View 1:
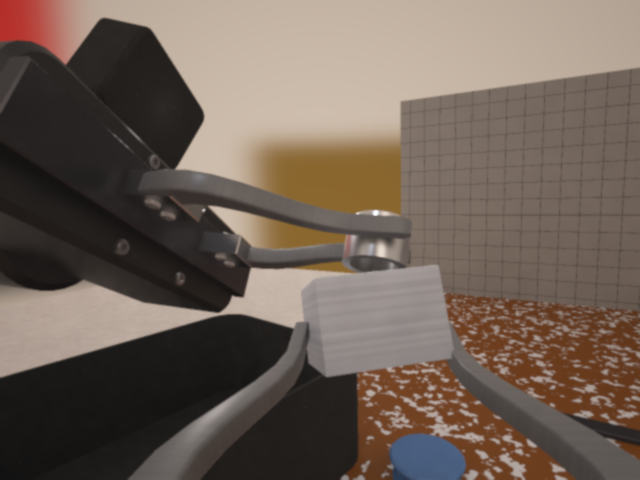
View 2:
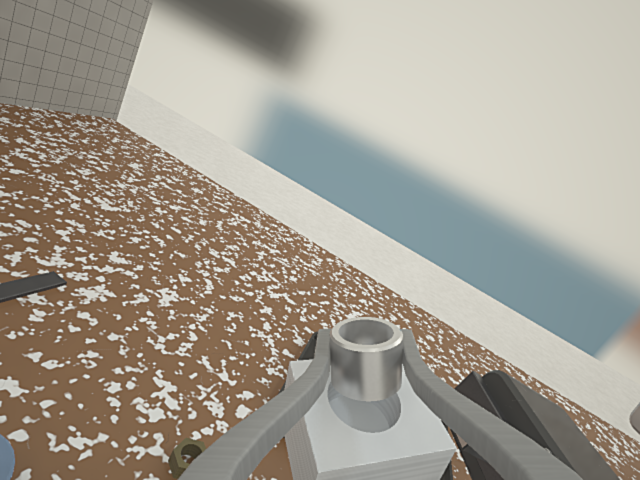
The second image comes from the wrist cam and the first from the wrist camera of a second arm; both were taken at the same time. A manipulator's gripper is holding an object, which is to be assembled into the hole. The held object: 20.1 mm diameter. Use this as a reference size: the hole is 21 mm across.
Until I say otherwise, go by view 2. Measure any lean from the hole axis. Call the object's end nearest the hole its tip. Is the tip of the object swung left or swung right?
It's swung right.

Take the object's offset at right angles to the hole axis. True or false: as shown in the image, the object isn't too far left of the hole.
False

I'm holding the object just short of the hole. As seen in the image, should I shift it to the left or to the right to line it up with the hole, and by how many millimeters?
To the right, 1 mm

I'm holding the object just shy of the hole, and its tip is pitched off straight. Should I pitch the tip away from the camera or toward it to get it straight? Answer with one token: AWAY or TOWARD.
AWAY

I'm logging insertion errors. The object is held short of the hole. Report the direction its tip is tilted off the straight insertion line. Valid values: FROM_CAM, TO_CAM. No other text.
TO_CAM

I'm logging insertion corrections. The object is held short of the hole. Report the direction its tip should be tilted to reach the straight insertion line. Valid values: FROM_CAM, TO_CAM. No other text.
FROM_CAM

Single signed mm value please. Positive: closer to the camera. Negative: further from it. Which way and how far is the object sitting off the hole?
-4

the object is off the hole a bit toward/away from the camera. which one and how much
away, 4 mm
